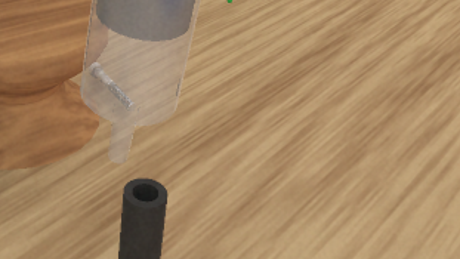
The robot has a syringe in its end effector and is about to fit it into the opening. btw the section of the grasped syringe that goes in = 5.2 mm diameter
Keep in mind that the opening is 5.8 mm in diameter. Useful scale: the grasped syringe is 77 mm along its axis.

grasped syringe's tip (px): (117, 156)
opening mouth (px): (145, 192)
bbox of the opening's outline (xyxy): [132, 183, 158, 201]
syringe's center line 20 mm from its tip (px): (131, 79)
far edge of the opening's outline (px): (145, 183)
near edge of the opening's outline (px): (145, 201)
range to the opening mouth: 14.9 cm
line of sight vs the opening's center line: 50°
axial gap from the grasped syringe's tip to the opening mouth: 8.8 mm
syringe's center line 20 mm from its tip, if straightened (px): (123, 74)
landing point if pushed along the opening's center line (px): (115, 189)

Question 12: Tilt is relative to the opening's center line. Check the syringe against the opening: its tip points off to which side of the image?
Left

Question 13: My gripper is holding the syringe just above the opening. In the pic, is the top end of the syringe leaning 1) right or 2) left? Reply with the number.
1

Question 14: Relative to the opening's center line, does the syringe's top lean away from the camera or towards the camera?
towards

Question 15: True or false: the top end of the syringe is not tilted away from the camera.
True

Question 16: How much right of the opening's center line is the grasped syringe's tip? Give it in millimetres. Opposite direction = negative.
-6.5

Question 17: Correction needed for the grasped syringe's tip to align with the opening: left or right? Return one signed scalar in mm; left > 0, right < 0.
-6.5
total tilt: 6°
